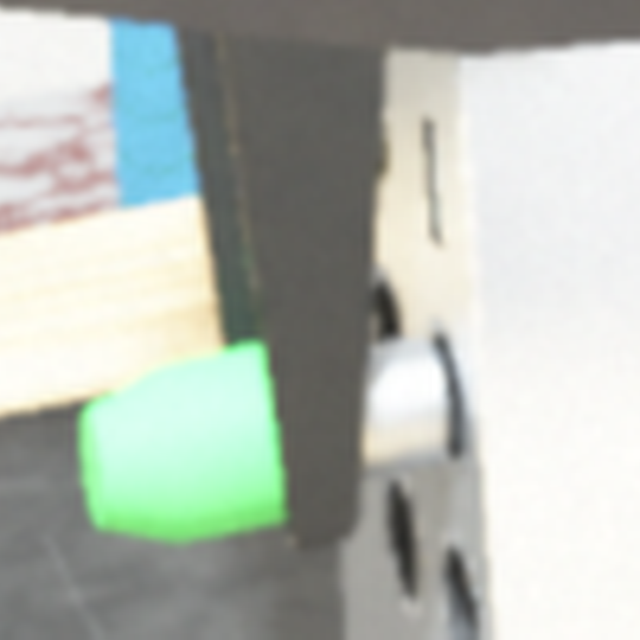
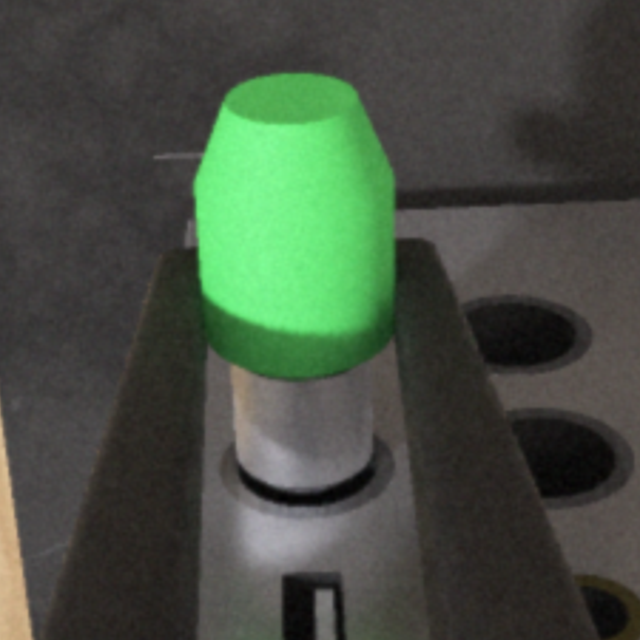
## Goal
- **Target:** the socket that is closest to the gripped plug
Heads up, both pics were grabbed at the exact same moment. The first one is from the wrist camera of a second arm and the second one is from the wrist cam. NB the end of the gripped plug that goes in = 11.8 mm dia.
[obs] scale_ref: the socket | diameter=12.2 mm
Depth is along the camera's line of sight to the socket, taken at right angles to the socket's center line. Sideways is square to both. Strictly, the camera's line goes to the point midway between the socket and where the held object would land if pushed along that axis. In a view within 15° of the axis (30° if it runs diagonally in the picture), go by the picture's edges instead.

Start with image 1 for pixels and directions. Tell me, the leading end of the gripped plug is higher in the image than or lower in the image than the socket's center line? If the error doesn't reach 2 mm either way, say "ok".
ok
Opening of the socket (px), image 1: (447, 395)
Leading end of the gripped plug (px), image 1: (445, 396)
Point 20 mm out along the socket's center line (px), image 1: (247, 436)
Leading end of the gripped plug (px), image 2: (305, 464)
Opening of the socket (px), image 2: (306, 465)
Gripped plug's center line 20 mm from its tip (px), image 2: (297, 263)
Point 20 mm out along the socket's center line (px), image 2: (298, 265)
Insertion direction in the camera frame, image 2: [0.05, 0.88, 0.48]
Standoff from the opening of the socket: 0.2 mm
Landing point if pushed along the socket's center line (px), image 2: (305, 466)
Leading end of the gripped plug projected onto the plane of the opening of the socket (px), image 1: (447, 396)
